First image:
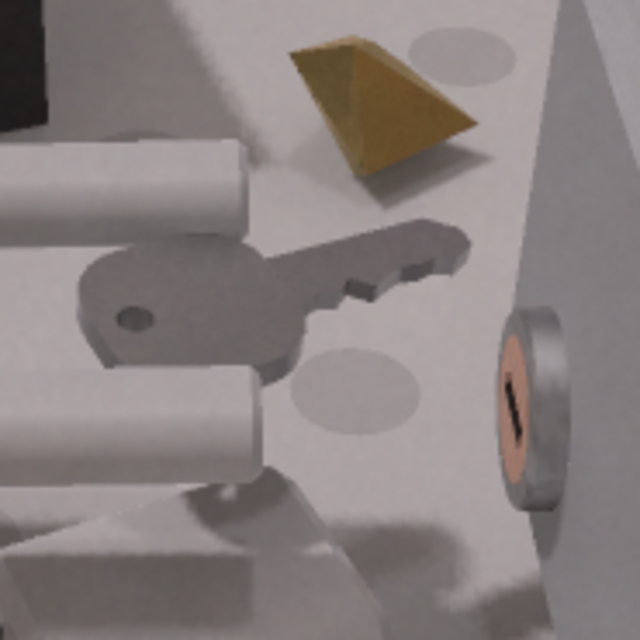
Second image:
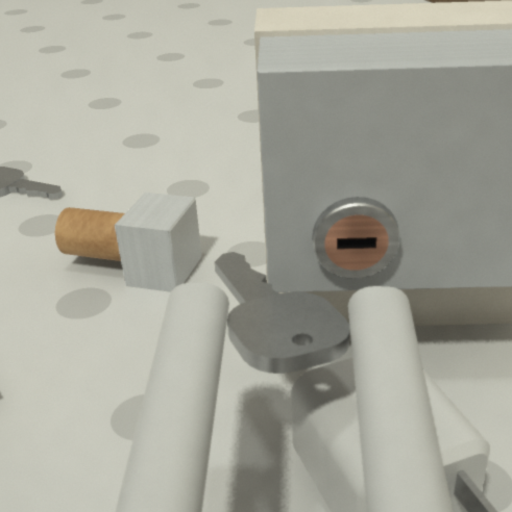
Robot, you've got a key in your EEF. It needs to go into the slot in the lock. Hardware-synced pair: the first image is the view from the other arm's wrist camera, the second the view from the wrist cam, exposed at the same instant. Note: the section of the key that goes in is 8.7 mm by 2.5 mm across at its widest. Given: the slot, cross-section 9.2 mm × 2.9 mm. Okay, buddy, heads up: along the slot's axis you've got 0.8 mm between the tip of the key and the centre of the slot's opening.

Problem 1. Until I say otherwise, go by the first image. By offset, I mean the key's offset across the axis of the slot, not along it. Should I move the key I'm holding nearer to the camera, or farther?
I should move it nearer.

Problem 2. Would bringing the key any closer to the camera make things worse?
No

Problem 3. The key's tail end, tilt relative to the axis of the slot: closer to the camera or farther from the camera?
Closer

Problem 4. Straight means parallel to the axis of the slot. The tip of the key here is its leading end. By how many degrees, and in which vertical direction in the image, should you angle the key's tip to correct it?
13° down

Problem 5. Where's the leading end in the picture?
[463, 243]

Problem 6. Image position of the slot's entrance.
[514, 409]

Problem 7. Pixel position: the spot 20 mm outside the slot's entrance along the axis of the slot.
[312, 413]

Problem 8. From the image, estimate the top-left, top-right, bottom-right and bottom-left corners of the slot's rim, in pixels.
[508, 367], [522, 430], [519, 452], [505, 389]

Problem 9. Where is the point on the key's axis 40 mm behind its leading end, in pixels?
[136, 331]

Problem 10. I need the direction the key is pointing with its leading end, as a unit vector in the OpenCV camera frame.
[0.91, -0.26, 0.33]

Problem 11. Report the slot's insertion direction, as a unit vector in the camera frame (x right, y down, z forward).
[1.00, -0.02, 0.00]

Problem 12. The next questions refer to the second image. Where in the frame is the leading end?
[228, 257]

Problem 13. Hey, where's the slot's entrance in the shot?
[356, 243]

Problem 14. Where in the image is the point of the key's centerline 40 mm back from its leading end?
[301, 346]

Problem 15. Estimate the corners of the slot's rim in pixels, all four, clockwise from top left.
[336, 238], [376, 237], [376, 248], [336, 249]

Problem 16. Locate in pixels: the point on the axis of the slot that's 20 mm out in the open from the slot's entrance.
[364, 291]

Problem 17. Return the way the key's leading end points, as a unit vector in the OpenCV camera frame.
[-0.41, -0.48, 0.78]

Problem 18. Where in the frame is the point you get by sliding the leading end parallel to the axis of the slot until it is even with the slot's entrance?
[228, 255]

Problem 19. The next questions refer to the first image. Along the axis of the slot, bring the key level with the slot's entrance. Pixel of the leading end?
[470, 243]

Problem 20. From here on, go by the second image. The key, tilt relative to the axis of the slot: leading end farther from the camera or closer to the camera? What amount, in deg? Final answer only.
Farther, 3 deg

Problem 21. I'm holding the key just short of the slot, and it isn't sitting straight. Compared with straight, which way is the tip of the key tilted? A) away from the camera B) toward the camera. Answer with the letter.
A
